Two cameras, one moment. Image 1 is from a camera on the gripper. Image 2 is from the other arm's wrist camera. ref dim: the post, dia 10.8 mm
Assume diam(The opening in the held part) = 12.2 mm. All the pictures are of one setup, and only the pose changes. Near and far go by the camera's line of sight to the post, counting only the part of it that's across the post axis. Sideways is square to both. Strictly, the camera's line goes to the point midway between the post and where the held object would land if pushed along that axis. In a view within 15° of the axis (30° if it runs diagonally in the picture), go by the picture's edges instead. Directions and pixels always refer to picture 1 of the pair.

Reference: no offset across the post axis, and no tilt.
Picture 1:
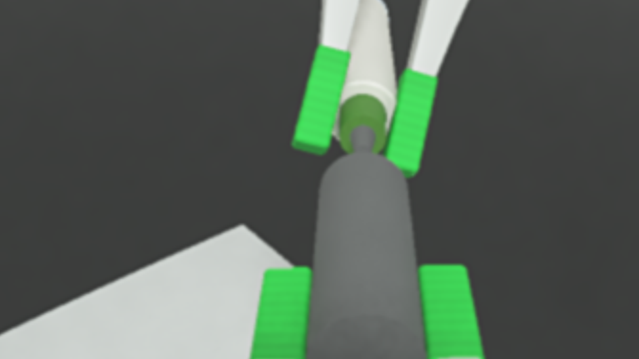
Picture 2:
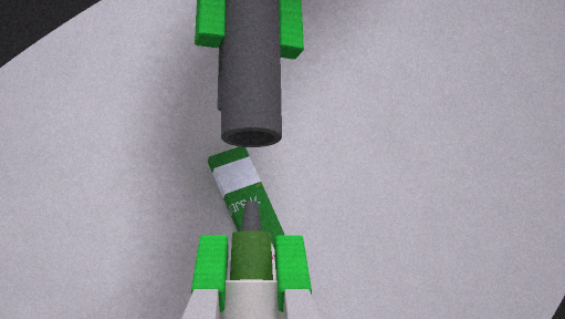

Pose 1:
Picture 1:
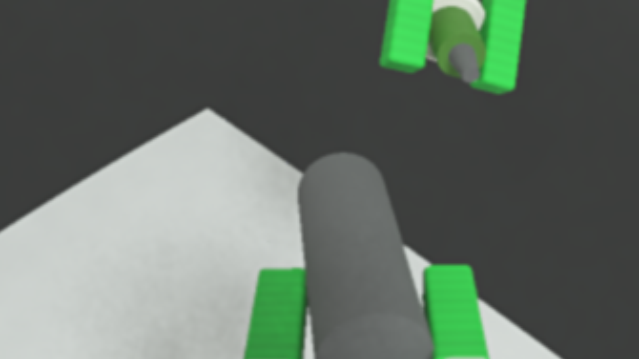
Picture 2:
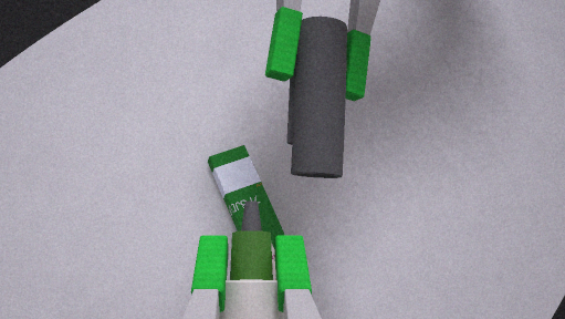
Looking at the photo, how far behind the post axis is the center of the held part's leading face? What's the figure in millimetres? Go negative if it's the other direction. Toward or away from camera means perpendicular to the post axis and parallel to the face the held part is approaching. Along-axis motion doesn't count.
8.4
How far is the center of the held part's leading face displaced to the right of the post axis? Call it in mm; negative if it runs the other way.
-29.1
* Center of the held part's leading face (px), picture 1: x=341, y=192
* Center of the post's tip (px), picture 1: x=470, y=75
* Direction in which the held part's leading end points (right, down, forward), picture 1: [-0.11, -0.59, 0.80]

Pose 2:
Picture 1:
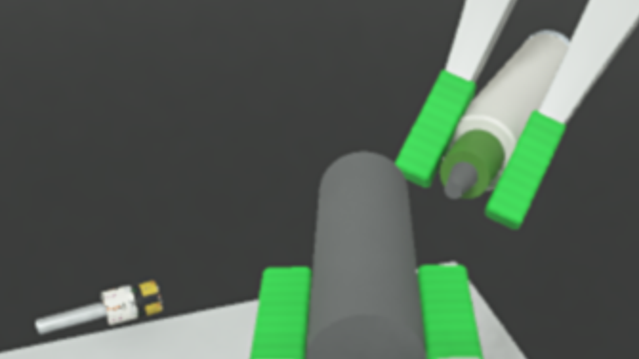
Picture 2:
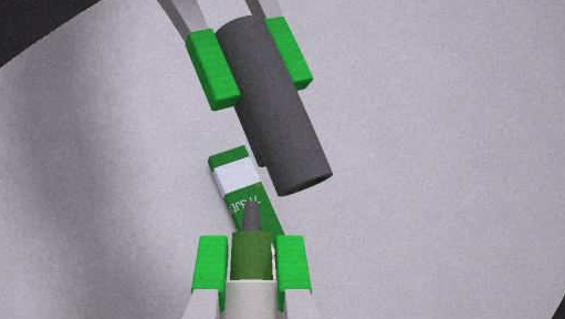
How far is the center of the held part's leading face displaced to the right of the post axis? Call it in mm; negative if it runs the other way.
-15.3
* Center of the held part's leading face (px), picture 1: x=363, y=191
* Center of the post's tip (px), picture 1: x=453, y=190
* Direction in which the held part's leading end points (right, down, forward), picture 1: [-0.01, -0.60, 0.80]

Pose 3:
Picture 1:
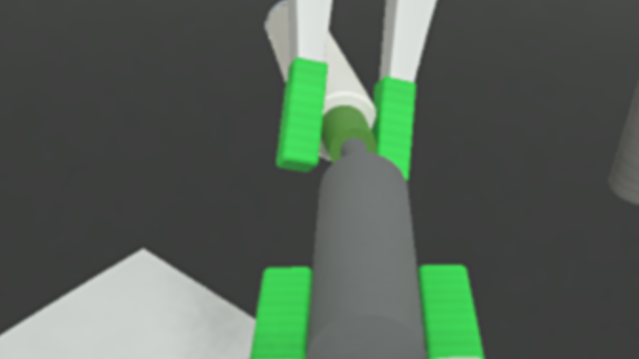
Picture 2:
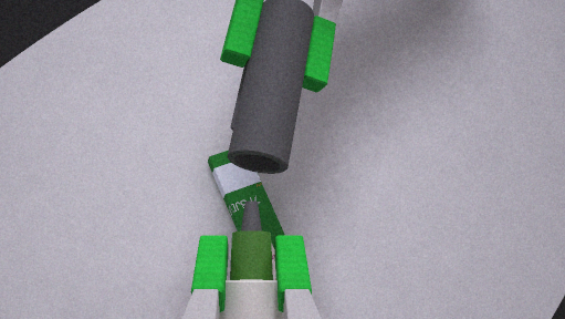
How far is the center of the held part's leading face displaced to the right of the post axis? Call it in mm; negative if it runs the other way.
-1.5
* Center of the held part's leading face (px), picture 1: x=363, y=191
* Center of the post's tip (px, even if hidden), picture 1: x=361, y=166
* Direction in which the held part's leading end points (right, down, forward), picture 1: [-0.01, -0.60, 0.80]

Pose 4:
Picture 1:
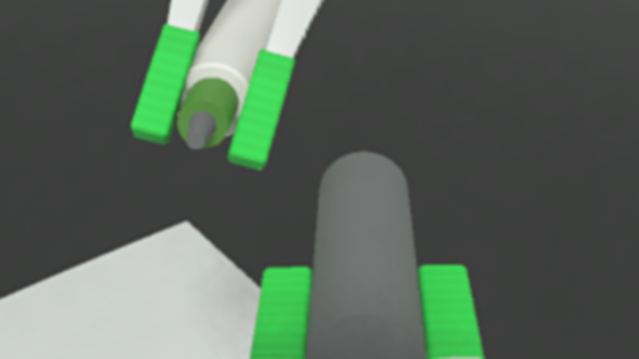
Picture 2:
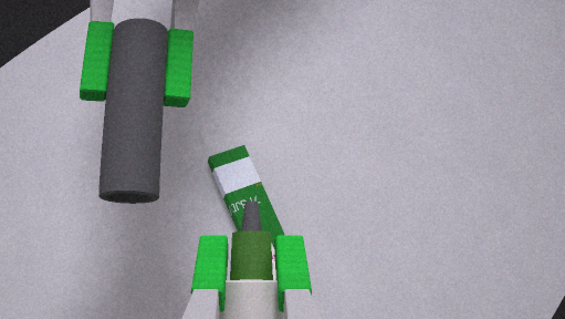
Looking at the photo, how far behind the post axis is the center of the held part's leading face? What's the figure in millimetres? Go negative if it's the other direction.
3.0
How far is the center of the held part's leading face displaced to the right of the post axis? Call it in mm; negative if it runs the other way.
31.7
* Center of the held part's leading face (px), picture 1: x=363, y=191
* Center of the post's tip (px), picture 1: x=195, y=141
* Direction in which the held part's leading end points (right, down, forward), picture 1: [-0.01, -0.60, 0.80]

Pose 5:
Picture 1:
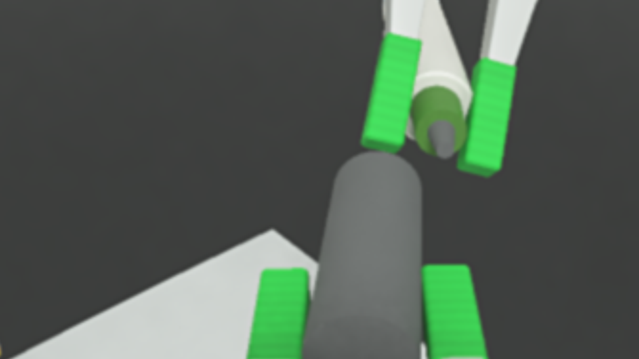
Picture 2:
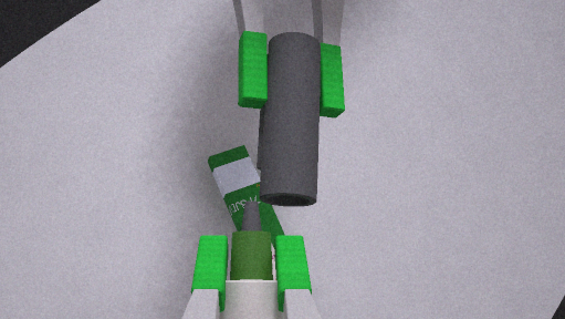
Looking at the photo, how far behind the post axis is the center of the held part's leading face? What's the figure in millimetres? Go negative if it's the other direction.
5.2
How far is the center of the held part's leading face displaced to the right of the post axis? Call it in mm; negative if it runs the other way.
-13.1
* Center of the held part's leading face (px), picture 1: x=377, y=190
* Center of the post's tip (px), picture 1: x=445, y=150
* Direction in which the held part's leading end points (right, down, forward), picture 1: [0.06, -0.60, 0.80]
